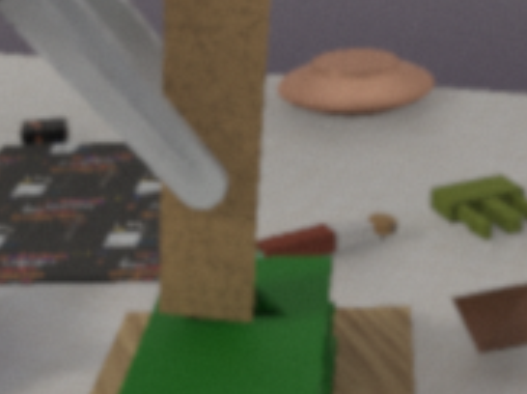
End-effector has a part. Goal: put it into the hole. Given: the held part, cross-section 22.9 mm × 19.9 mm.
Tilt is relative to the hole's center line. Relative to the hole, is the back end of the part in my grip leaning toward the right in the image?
Yes

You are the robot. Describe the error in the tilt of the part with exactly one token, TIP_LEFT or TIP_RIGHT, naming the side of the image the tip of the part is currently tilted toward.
TIP_LEFT

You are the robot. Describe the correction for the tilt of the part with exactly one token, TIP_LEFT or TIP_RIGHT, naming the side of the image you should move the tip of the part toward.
TIP_RIGHT

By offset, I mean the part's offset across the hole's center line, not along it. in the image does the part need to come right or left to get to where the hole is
right

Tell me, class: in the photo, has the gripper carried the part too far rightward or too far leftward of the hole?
It has carried it too far leftward.

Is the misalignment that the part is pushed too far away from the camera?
No

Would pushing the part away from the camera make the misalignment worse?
No
